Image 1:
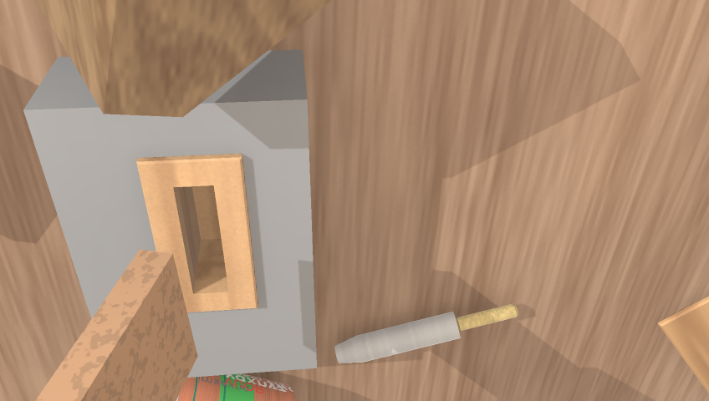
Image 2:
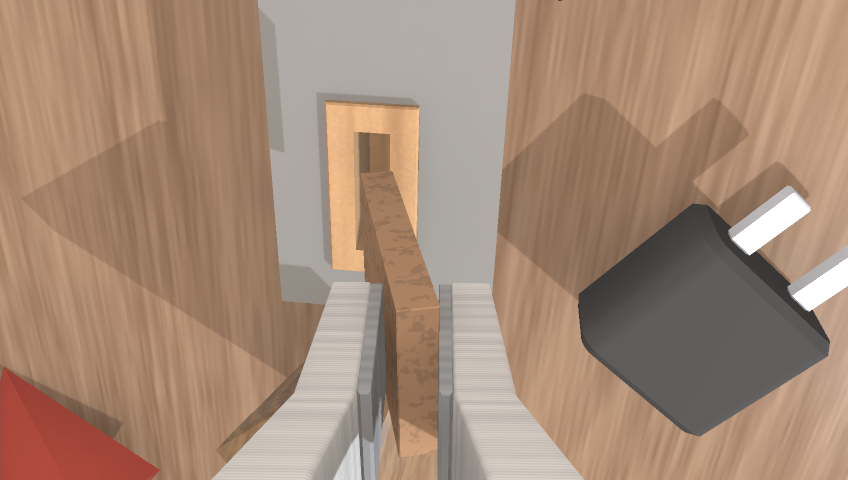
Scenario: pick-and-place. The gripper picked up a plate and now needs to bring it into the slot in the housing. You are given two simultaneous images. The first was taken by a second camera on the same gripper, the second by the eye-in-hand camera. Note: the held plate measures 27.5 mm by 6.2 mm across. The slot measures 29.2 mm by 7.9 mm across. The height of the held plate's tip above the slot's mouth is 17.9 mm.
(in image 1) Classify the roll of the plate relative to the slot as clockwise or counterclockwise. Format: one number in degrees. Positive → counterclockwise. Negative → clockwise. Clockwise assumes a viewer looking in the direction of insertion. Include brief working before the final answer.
Across its tip, its midline runs from (155, 303) to (186, 307)
Matched to the slot, that would run from (155, 302) to (186, 307)
So it's rolled about 1° counterclockwise
=> 1
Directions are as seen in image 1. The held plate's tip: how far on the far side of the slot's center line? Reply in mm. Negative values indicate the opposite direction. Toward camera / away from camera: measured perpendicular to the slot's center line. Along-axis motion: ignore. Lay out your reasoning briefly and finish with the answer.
Image 1: tip at (171, 305), slot at (202, 243)
Image 2: tip at (378, 234), slot at (372, 194)
Let g be the gap along the axis, d the offset away from image 1's camera, and s the offset to the right in image 1
s ≈ -4.2 mm
In image 1 it looks 12.3 mm out along the axis: 0.64 g + 0.77 d + 0.02 s = 12.3
In image 2 it looks 7.0 mm out along the axis: 0.47 g - 0.88 d + 0.08 s = 7.0
Solving: g = 17.9 mm, d = 1.2 mm
=> 1.2
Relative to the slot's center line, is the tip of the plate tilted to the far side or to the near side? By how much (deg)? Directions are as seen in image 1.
5° to the near side
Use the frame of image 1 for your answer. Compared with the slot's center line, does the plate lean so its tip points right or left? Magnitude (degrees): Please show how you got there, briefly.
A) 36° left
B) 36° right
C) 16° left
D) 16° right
Tip at (171, 305)
20 mm back along its center line: (121, 392)
If it were straight, that would be at (155, 392)
The difference has a component of 34.7 px left
At about 6.33 px/mm, that's 34.7 / 6.33 = 5.5 mm
Its back end leans asin(5.5 / 20) = 16° that way, so its tip points right
=> D
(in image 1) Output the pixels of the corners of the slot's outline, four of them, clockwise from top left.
(173, 187), (213, 185), (228, 291), (193, 294)
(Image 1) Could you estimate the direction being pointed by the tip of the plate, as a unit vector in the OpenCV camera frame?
[0.19, -0.59, 0.78]
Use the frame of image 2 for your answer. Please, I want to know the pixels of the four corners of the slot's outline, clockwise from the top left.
(353, 131), (389, 134), (389, 252), (355, 249)
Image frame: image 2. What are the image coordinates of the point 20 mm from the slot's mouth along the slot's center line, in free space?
(354, 238)
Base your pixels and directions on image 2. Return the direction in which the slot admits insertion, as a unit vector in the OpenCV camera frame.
[0.12, -0.49, 0.86]
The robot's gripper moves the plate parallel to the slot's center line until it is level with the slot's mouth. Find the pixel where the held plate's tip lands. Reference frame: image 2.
(391, 195)
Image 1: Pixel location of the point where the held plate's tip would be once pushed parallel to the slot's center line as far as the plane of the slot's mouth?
(181, 244)
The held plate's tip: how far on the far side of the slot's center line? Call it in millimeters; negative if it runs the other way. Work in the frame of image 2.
-1.5
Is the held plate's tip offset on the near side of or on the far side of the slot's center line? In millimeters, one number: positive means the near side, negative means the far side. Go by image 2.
1.5
